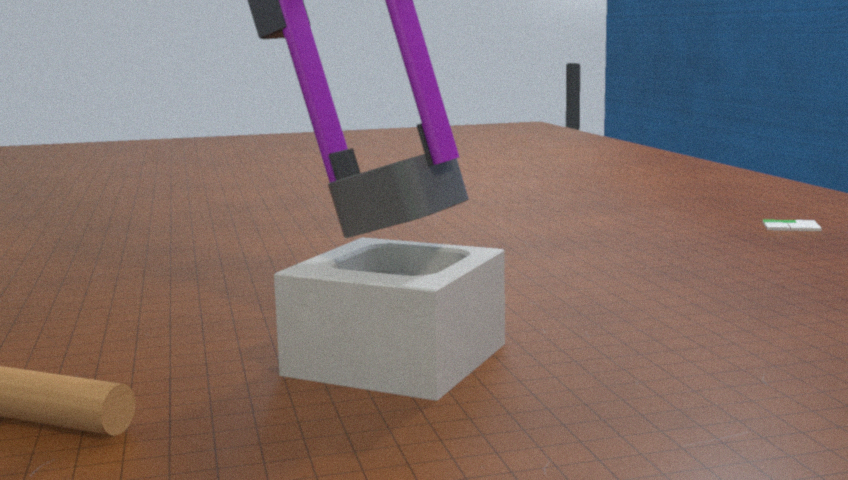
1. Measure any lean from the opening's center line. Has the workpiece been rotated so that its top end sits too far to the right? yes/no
no

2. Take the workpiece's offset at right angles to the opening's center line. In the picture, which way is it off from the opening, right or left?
right

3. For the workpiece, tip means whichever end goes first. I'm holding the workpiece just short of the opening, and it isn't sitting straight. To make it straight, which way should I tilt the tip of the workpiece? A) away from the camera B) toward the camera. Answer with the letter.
A
